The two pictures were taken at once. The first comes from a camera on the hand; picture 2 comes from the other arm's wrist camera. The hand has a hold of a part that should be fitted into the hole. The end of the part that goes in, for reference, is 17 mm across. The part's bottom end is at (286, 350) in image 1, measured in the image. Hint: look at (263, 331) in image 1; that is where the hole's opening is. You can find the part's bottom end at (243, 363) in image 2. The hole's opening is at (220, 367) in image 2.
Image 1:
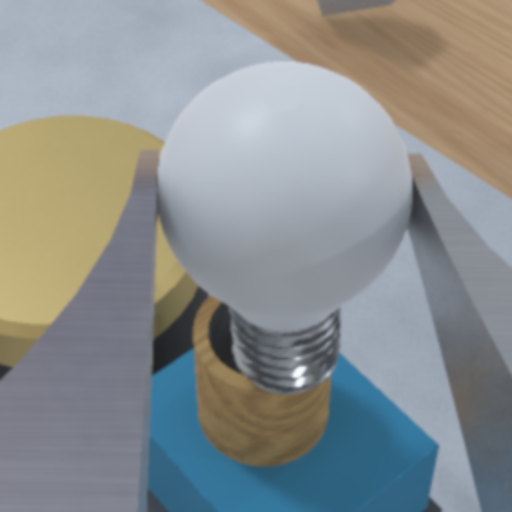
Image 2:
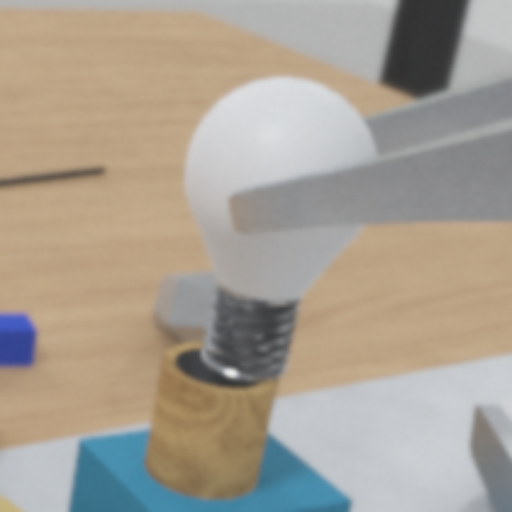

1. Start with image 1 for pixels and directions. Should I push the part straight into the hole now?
Not yet. Shift the part 4 mm left and 4 mm farther from the camera. Then guide it straight in.
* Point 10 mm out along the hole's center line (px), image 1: (263, 292)
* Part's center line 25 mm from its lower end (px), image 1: (284, 248)
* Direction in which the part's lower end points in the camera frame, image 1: [0.07, 0.70, 0.71]
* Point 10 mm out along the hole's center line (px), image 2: (229, 319)
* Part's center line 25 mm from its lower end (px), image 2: (267, 241)
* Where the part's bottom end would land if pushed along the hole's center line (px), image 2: (242, 364)
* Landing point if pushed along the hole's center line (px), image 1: (286, 352)

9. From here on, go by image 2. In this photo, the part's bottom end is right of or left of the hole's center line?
Right

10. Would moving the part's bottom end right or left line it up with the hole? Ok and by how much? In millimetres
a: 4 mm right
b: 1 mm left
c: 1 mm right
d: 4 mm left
d
